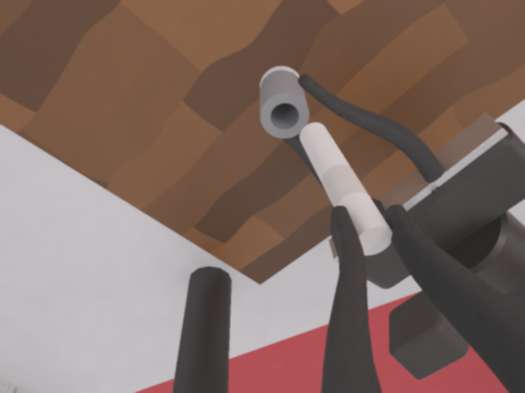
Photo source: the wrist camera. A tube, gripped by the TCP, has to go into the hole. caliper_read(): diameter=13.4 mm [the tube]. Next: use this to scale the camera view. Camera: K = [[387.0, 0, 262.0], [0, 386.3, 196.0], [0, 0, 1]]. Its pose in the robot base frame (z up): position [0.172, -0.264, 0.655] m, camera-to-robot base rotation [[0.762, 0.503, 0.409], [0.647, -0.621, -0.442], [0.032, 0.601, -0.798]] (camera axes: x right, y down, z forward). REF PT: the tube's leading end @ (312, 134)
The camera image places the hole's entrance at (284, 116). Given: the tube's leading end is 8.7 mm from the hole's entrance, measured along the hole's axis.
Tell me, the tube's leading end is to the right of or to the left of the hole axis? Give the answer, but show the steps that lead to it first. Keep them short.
Tip at (312, 134), hole at (284, 116)
Gap along the axis ≈ 8.7 mm
Pushed straight in, it lands at (310, 126)
Its miss has a component of 23.6 px to the right
Scale that way ≈ 2.0 px/mm
Offset = 23.6 / 2.0 = 11.8 mm
Final answer: Right
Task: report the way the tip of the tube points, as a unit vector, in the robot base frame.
[-0.12, -0.08, -0.99]
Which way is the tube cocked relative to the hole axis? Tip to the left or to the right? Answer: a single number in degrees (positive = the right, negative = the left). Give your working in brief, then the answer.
Tip at (312, 134)
50 mm back along its center line: (347, 195)
If it were straight, that would be at (327, 193)
The difference has a component of 19.9 px to the right
At about 2.62 px/mm, that's 19.9 / 2.62 = 7.6 mm
Its tail end leans asin(7.6 / 50) = 9° that way, so its tip points to the left
Final answer: -9
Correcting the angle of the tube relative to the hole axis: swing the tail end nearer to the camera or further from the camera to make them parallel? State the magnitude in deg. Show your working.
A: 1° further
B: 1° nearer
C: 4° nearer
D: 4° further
Tip at (312, 134)
50 mm back along its center line: (347, 195)
If it were straight, that would be at (327, 193)
The difference has a component of 7.3 px further from the camera
At about 2.06 px/mm, that's 7.3 / 2.06 = 3.5 mm
Its tail end leans asin(3.5 / 50) = 4° that way, so its tip points nearer to the camera
Final answer: C
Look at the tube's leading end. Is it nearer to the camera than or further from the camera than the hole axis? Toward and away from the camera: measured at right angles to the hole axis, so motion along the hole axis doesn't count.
Further
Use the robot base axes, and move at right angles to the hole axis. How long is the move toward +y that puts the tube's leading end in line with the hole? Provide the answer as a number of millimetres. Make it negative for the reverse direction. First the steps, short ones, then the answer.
Move to the right ≈ -11.8 mm, along [0.60, 0.80, 0.02]
Move further from the camera ≈ -8.3 mm, along [0.80, -0.60, 0.02]
y: -11.8 × 0.8 + -8.3 × -0.6 = -4.5 mm
Final answer: -4.5
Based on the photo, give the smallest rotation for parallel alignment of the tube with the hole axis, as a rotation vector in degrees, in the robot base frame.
[5, -9, 0]
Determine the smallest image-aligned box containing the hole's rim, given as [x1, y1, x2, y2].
[270, 102, 298, 129]
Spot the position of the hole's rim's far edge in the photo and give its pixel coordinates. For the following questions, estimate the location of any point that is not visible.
(287, 129)
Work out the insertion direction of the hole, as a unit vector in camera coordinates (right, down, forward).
[-0.01, -0.59, 0.81]
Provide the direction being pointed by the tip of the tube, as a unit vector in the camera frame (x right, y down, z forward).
[-0.17, -0.61, 0.78]
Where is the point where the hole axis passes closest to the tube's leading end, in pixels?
(285, 124)
